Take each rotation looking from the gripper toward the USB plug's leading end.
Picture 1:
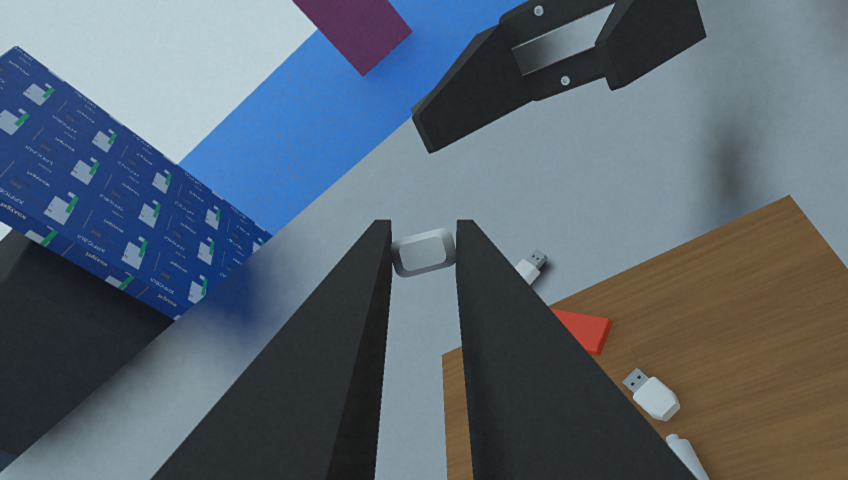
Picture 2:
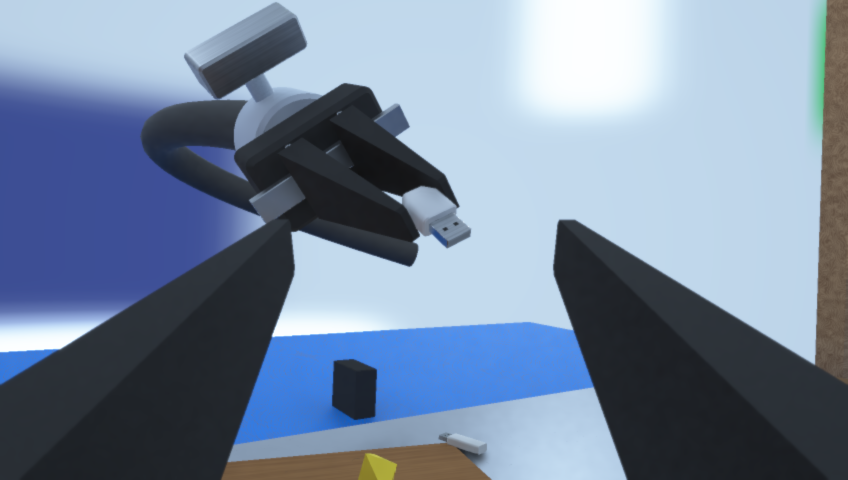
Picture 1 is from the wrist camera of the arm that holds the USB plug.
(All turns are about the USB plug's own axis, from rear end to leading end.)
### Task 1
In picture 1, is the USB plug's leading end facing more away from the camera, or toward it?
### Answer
away

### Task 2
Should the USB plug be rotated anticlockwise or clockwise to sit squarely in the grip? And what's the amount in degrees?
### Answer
15 degrees clockwise

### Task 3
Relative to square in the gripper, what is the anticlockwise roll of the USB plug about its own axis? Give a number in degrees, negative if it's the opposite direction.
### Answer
+15
